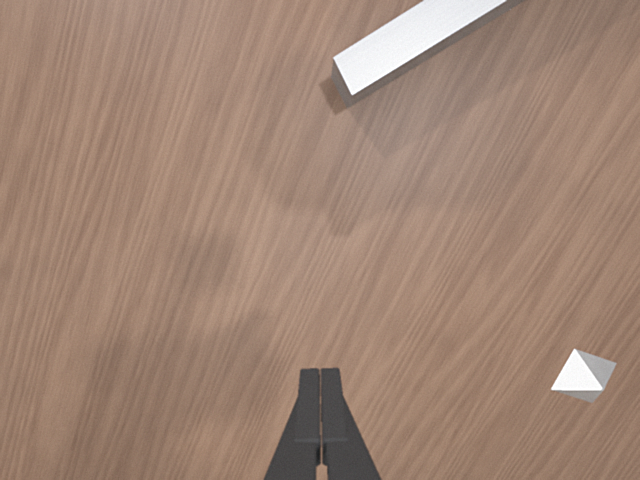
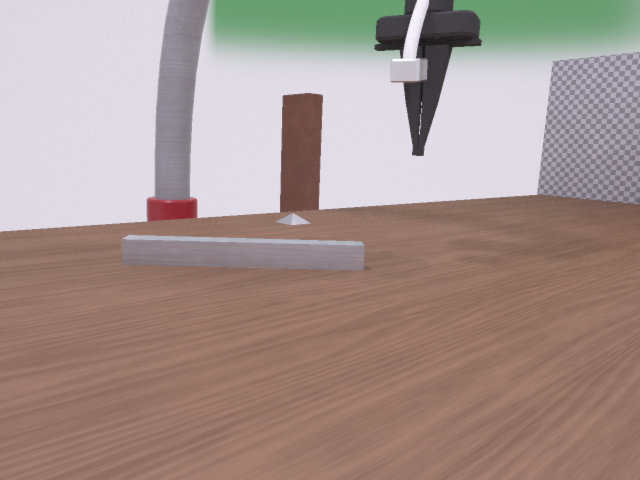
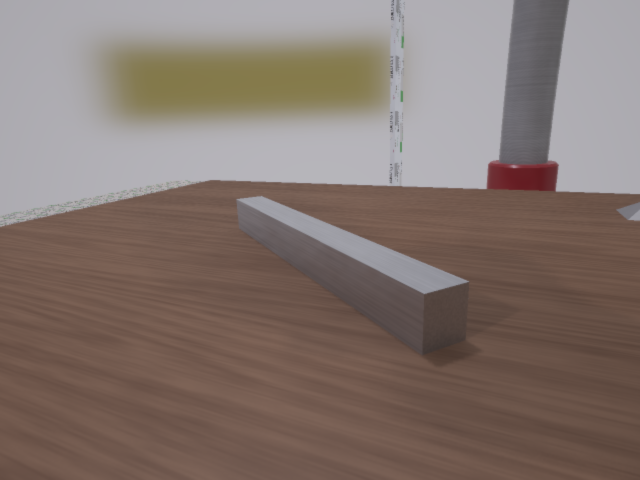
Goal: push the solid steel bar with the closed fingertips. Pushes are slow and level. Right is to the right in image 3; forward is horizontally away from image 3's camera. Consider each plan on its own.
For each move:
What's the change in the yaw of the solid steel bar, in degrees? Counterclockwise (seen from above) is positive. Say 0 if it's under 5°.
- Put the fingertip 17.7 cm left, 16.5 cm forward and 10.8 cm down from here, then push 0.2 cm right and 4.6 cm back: 0
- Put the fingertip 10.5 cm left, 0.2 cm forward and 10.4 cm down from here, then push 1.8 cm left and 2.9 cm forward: 0
